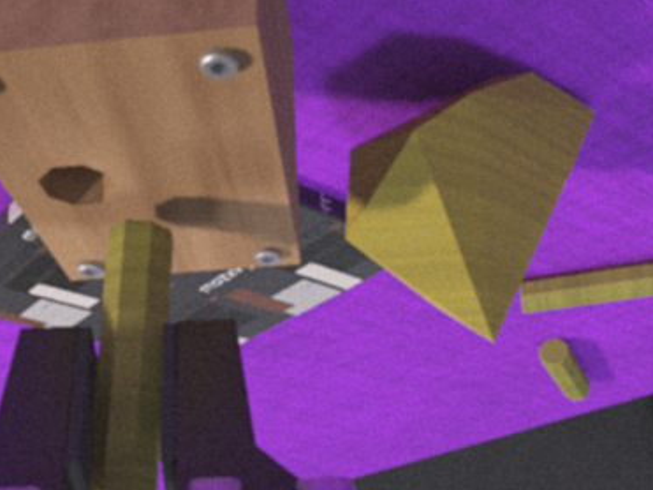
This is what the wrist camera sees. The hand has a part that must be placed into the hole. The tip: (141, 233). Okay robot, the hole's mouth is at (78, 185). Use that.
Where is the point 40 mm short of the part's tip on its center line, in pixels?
(124, 471)

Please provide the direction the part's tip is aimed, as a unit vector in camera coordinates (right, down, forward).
[0.03, -0.96, 0.29]

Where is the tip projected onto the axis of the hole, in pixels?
(77, 212)

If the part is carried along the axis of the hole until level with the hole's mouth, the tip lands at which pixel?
(142, 207)

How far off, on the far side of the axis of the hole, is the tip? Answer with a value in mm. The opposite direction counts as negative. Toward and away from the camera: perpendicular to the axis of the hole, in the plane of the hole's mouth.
+5.7

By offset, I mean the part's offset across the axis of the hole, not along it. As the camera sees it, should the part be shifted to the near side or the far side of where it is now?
the near side

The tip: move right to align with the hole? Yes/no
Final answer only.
no

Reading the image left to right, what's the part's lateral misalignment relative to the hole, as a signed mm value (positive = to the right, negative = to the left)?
+10.4 mm
